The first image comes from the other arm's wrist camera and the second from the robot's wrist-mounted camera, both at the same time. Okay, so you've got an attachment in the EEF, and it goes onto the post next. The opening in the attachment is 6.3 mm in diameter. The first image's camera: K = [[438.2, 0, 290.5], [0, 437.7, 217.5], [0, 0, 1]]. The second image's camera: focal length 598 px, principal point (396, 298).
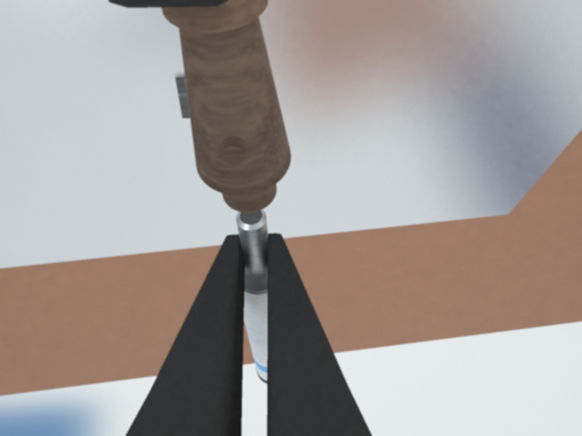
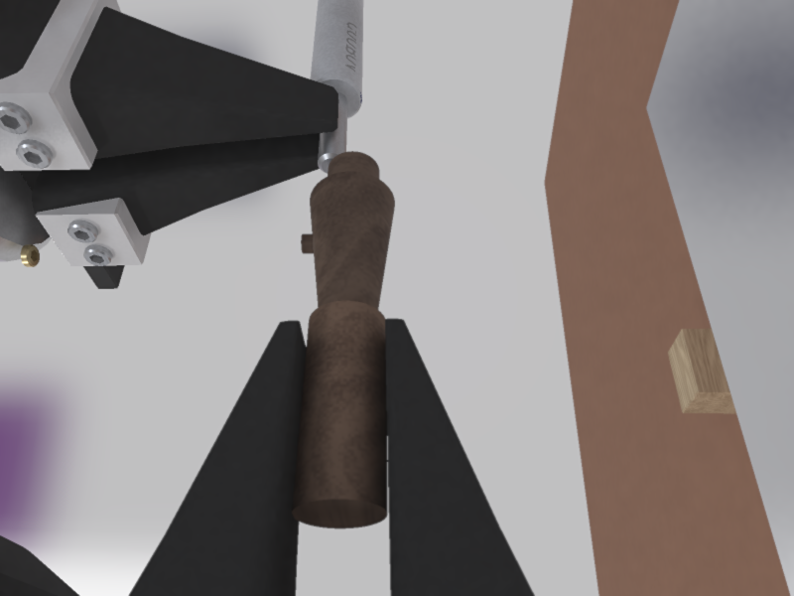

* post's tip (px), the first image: (250, 215)
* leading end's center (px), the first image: (249, 191)
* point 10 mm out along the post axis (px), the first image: (246, 182)
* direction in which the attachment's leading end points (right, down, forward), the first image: [0.03, 0.56, 0.83]
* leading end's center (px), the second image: (353, 170)
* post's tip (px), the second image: (331, 166)
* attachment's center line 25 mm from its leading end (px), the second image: (350, 263)
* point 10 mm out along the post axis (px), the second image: (329, 201)
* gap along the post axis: 0.16 cm
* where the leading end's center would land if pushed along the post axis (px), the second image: (354, 165)
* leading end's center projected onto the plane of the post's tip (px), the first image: (250, 196)
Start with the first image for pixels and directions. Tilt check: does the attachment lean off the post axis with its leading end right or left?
right
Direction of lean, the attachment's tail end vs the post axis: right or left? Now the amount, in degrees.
2° left
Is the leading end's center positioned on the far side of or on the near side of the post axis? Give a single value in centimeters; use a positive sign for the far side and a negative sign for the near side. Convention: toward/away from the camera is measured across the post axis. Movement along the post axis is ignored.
0.46
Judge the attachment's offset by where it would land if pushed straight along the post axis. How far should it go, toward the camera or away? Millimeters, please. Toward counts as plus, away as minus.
+4.6 mm
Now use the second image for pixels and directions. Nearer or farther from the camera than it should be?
nearer
